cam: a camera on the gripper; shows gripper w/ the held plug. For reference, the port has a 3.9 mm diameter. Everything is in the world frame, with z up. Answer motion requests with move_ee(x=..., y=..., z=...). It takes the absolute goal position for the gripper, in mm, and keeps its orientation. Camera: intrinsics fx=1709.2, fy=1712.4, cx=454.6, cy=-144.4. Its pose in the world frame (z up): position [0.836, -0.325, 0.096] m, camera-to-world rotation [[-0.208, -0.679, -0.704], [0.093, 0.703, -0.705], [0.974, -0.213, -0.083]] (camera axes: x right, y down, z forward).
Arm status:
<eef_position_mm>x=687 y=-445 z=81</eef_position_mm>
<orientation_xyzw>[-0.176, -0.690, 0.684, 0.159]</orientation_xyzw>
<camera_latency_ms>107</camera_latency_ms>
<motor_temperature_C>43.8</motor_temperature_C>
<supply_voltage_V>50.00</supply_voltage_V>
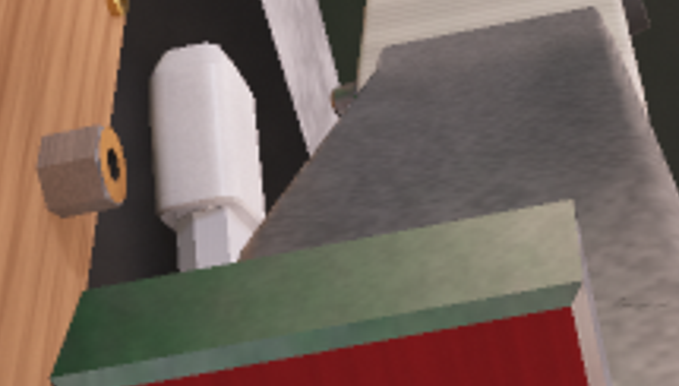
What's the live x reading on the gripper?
687 mm

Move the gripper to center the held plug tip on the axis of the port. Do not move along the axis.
move_ee(x=685, y=-445, z=81)
